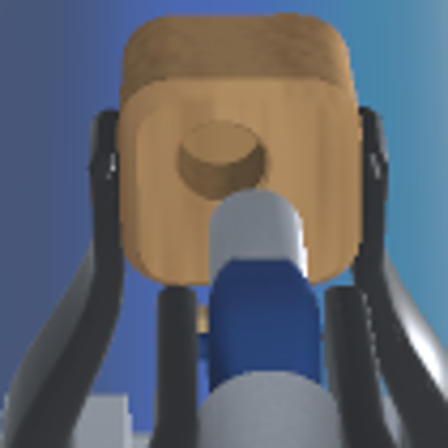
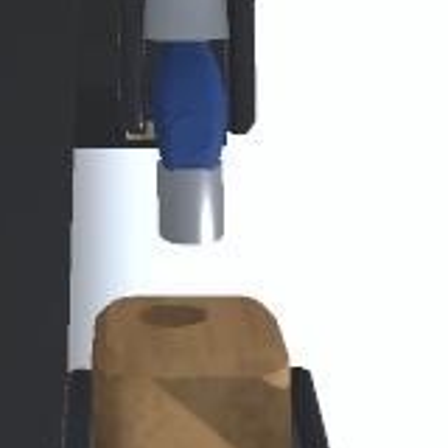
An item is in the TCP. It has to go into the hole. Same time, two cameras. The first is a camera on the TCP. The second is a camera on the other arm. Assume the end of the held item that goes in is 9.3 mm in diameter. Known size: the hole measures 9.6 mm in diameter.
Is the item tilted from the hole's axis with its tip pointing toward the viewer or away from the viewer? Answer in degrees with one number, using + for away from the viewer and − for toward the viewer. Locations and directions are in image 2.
0
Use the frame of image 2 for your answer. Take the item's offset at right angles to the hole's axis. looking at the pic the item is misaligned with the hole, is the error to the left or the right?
to the right
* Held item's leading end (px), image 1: x=254, y=227
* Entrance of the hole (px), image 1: x=221, y=165
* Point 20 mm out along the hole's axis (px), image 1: x=226, y=286
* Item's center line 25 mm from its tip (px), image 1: x=267, y=406
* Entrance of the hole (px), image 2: x=171, y=313
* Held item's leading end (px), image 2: x=191, y=235
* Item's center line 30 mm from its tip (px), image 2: x=186, y=24
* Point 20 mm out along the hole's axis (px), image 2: x=168, y=173
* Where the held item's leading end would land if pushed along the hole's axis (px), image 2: x=193, y=312
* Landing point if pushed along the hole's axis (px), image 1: x=250, y=163
